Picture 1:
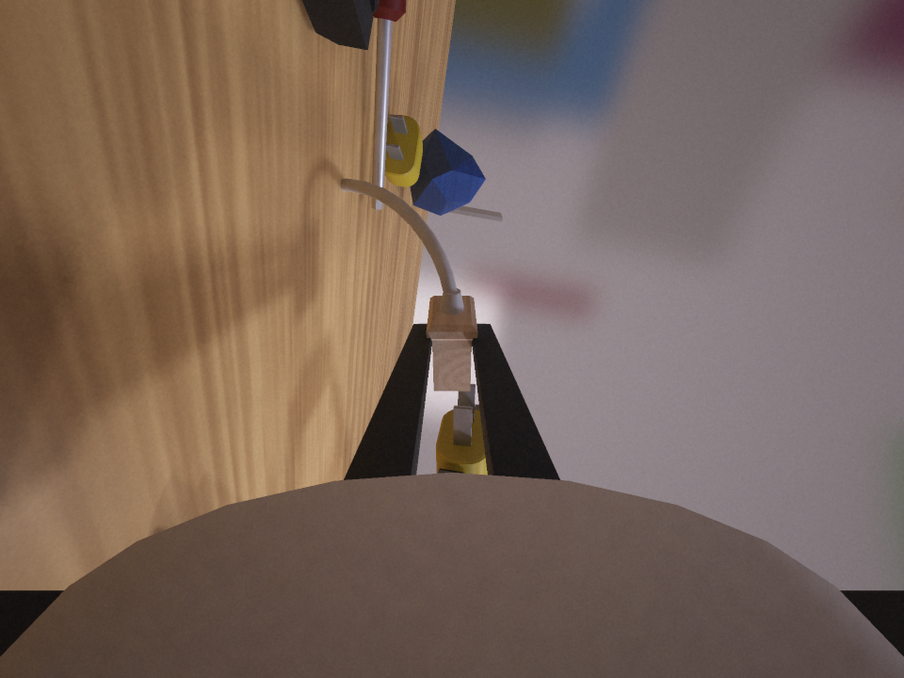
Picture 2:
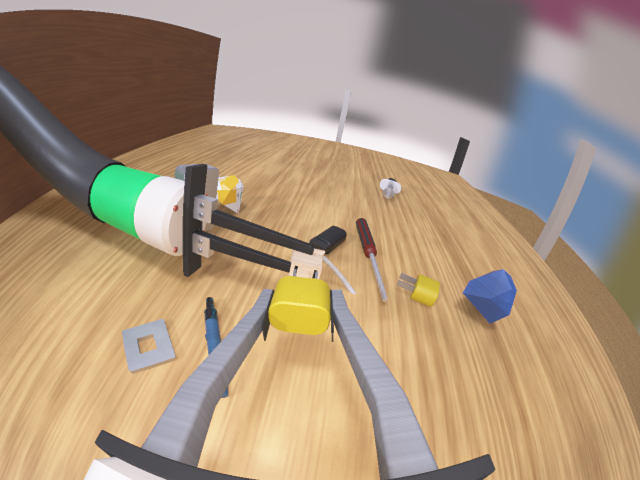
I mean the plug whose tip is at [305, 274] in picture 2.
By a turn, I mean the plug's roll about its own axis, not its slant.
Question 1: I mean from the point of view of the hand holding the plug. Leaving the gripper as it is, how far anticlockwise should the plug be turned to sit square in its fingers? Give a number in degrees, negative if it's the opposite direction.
6.5
